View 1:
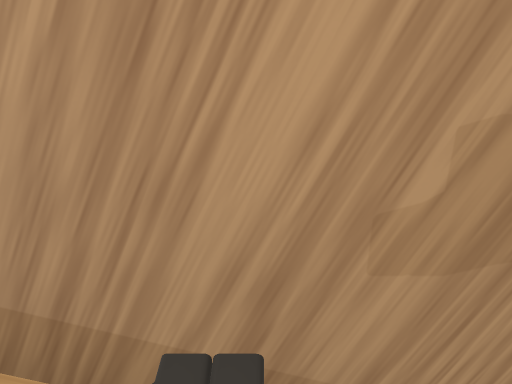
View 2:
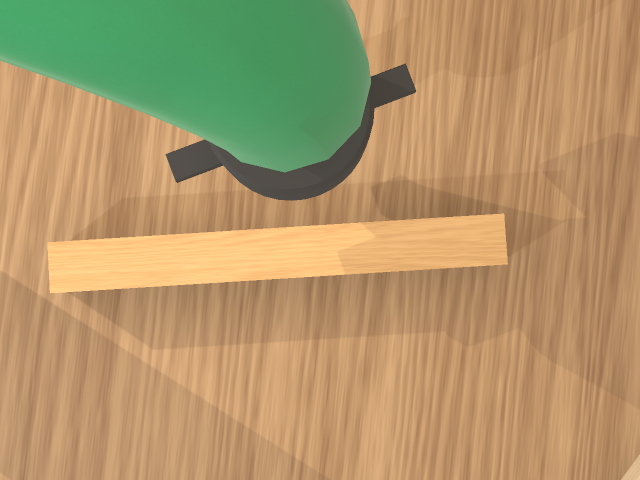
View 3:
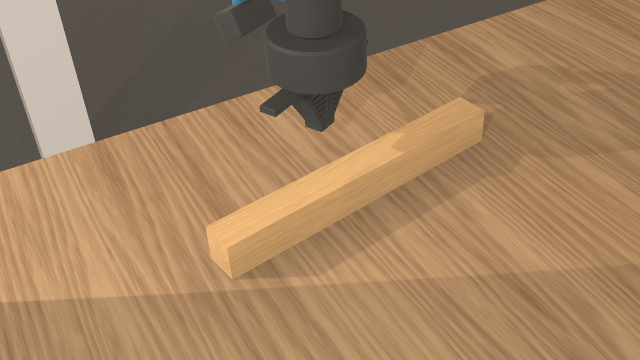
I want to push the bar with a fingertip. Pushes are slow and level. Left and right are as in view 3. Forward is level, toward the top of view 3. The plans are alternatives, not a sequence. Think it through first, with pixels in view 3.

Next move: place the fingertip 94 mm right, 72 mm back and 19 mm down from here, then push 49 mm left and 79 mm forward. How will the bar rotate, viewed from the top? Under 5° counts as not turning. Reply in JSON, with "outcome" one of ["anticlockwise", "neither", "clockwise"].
Center of mass: (357, 179)
Path: (446, 193) to (374, 136)
Looking along the push, its line passes 48 mm right of the center of mass.
Pushing on the right turns it counterclockwise.
Answer: {"outcome": "anticlockwise"}

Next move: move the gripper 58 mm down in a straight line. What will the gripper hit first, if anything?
Path of the gripper's tip: (320, 124) to (323, 179)
Height above the table: 29 mm to -29 mm
After 29 mm, a finger hits the table at (334, 150).
Answer: The table

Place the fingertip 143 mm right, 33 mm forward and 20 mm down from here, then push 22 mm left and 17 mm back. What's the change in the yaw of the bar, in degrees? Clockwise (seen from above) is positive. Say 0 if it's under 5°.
Center of mass: (357, 179)
Path: (487, 115) to (464, 127)
The line of the push goes through the center of mass.
That leaves almost no lever to turn it.
Answer: 0

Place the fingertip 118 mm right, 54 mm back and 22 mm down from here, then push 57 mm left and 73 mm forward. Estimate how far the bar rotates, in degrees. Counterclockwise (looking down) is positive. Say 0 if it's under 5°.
Center of mass: (357, 179)
Path: (474, 180) to (393, 129)
Looking along the push, its line passes 73 mm right of the center of mass.
Pushing on the right turns it counterclockwise.
Answer: 27
